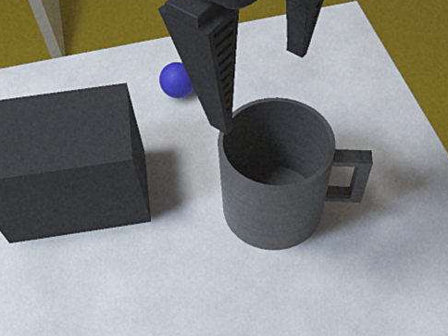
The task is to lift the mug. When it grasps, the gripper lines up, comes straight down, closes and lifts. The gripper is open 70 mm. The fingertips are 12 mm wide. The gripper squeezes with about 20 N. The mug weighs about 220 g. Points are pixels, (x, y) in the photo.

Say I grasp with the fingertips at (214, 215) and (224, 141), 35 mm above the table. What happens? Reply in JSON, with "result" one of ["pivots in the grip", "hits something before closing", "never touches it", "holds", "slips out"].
{"result": "slips out"}
